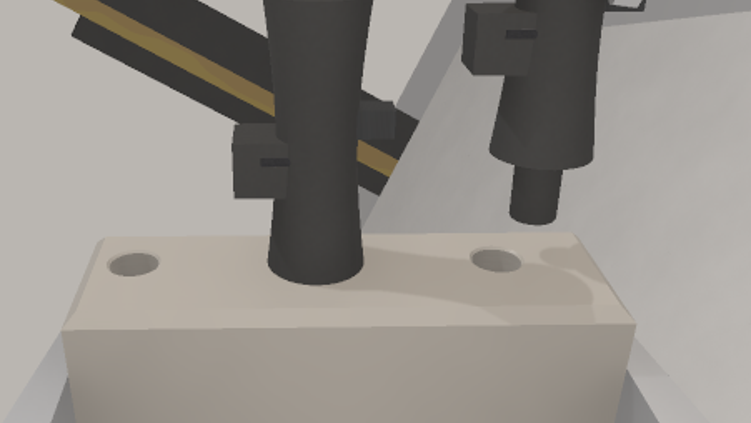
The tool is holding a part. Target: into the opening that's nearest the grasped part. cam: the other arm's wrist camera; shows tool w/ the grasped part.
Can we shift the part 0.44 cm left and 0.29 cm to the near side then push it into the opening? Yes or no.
No. Tilt the part's rear end 3° to the near side, pivoting on its tip. Then make that move, and push it straight in.
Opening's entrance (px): (496,258)
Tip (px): (532,216)
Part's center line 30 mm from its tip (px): (557,17)
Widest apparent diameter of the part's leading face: 47 px
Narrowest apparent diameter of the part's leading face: 18 px
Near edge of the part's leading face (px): (531,225)
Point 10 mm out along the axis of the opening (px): (504,200)
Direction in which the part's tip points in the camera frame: [0.01, 0.90, 0.43]
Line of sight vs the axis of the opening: 62°
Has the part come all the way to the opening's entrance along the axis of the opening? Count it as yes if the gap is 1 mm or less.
No
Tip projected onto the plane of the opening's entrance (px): (526,253)
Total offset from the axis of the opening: 0.53 cm
